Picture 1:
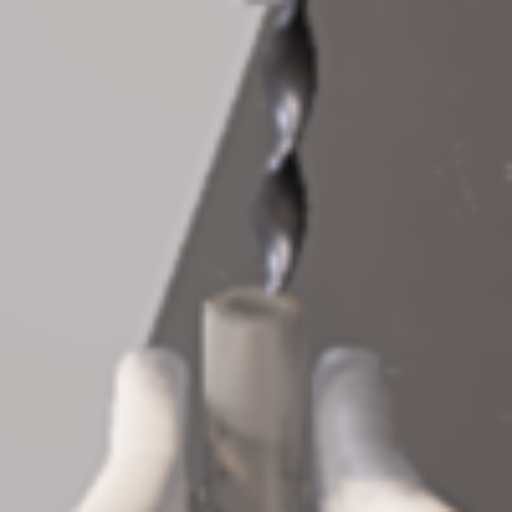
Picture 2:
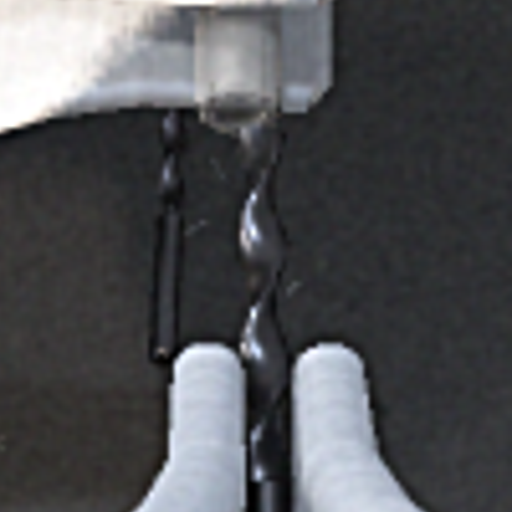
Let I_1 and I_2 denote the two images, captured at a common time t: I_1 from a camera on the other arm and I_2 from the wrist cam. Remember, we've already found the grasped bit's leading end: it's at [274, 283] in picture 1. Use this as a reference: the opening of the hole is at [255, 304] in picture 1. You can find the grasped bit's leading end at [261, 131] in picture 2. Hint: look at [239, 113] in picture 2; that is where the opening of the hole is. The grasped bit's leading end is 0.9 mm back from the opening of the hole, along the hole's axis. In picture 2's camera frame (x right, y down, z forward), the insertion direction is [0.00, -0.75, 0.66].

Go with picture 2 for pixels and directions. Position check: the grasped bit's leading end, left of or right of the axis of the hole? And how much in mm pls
1.9 mm right
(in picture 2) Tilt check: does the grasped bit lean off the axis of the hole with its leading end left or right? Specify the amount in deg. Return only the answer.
1 degree left
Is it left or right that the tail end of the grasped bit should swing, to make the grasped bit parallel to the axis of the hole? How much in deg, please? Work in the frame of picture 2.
1 degree left
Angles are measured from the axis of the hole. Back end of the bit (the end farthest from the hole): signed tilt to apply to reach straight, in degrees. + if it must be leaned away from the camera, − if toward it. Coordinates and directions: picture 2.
-3°
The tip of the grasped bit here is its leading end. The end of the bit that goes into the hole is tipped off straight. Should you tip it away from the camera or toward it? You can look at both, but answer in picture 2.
away
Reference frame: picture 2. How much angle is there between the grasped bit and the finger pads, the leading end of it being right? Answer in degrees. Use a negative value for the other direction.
-1
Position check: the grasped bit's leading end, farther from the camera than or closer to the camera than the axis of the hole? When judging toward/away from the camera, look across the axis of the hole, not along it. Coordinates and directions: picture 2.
farther
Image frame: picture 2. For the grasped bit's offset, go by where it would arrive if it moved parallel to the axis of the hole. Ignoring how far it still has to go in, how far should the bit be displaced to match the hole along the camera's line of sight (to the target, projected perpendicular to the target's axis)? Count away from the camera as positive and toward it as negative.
-1.6 mm
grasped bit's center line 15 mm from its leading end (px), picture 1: [287, 96]
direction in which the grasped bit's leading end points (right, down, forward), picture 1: [-0.05, 0.99, 0.15]
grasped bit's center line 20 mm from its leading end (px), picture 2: [265, 334]
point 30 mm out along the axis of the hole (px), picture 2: [239, 419]
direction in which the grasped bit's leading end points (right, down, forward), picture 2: [-0.01, -0.79, 0.62]
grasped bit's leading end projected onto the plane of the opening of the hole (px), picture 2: [261, 123]
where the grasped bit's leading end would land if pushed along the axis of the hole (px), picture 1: [274, 294]
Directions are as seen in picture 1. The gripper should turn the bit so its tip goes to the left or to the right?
So the tip goes to the right.
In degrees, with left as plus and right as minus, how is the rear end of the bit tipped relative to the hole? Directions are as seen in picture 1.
-3°
